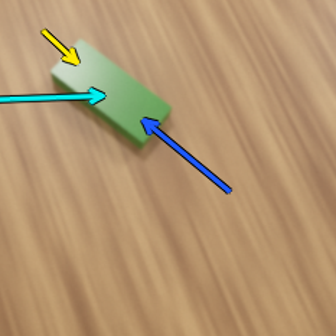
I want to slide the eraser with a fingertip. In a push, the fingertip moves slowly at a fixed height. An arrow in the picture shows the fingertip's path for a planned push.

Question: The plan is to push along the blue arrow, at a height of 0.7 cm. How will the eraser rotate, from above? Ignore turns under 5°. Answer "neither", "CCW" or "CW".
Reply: neither
